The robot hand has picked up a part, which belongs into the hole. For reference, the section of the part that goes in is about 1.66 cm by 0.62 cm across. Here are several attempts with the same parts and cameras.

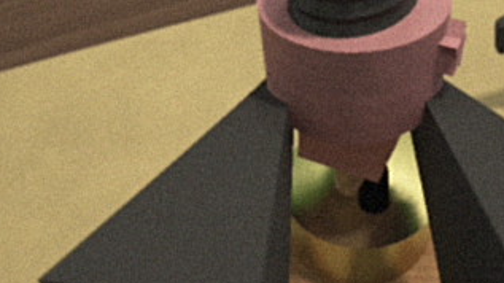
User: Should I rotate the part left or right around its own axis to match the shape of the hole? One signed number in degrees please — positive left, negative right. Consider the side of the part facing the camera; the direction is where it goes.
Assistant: -21
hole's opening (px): (374, 185)

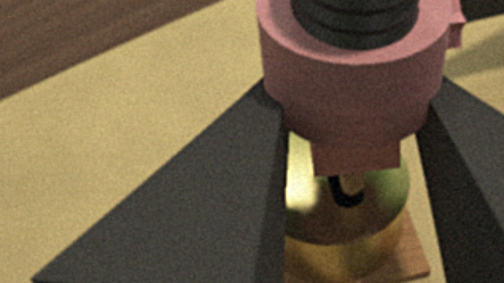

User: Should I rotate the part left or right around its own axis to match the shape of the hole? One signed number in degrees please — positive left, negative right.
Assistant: -6
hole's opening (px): (343, 180)

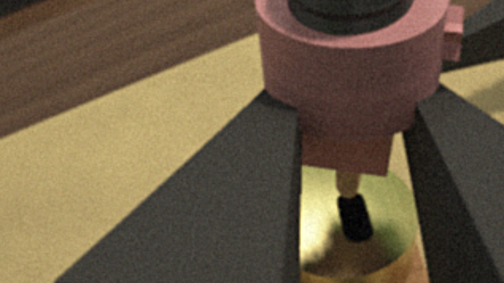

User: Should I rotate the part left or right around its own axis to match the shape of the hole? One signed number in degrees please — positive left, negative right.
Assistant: -22
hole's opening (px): (354, 216)

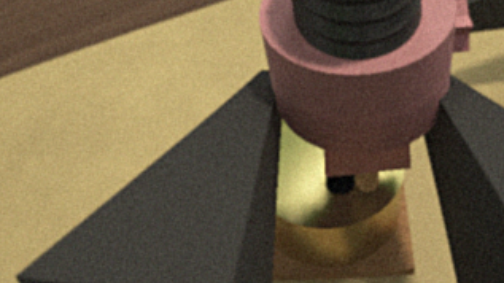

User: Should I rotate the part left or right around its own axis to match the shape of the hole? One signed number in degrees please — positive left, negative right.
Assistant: 1
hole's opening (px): (339, 168)

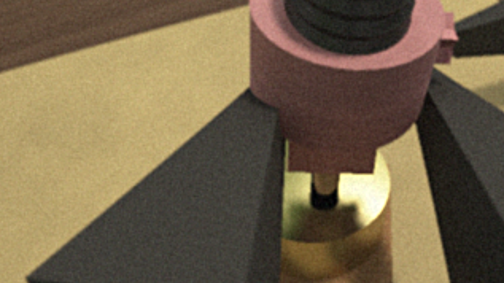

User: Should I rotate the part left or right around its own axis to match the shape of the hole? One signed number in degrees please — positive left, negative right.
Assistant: 4
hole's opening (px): (325, 184)

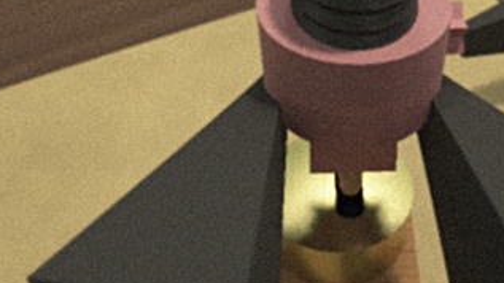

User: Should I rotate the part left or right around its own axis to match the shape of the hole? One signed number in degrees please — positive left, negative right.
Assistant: 0
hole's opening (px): (349, 191)

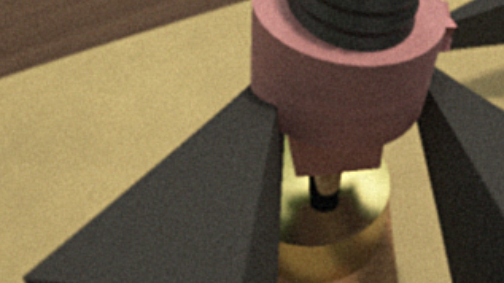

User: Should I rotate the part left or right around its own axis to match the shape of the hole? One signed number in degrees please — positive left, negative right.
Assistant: 11
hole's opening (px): (323, 185)

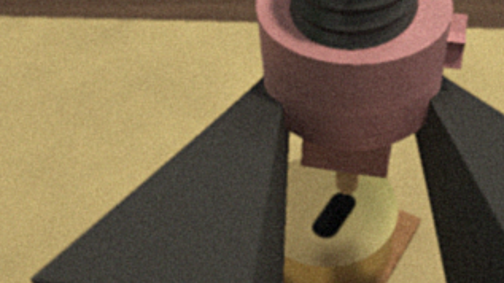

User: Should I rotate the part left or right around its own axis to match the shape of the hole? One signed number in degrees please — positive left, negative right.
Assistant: 19
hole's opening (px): (334, 214)
